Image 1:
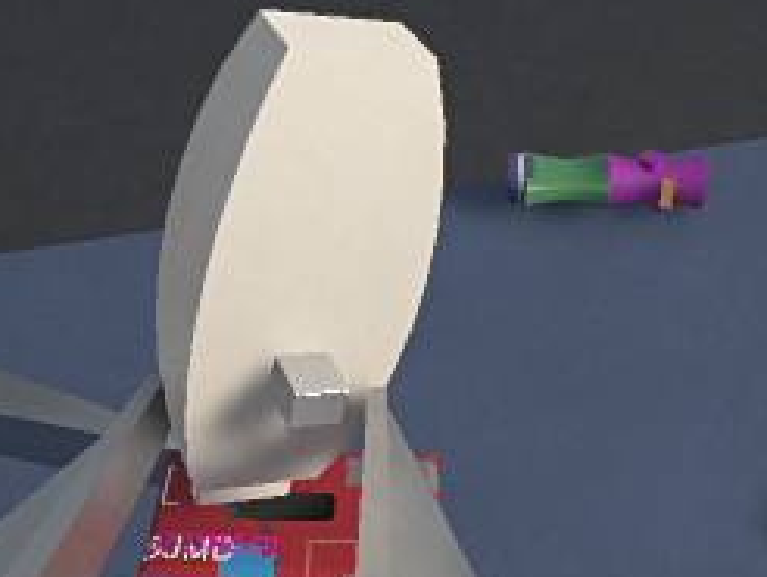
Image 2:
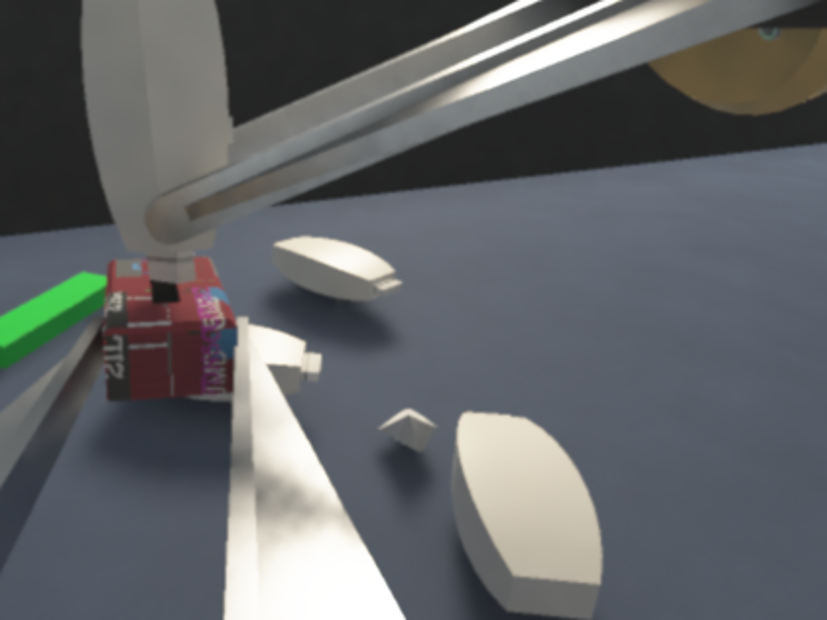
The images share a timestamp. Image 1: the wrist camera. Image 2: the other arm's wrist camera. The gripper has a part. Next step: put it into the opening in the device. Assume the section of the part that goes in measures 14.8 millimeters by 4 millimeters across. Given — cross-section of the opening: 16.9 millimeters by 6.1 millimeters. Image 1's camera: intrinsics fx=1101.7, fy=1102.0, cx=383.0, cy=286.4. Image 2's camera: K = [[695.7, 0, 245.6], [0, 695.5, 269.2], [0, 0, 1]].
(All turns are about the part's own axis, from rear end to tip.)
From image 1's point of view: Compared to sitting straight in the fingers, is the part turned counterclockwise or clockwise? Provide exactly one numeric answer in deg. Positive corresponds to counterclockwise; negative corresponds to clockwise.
24
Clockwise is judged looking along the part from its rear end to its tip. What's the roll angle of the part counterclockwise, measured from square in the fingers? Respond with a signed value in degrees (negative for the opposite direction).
24
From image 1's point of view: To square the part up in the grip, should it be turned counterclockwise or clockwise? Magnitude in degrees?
24° clockwise
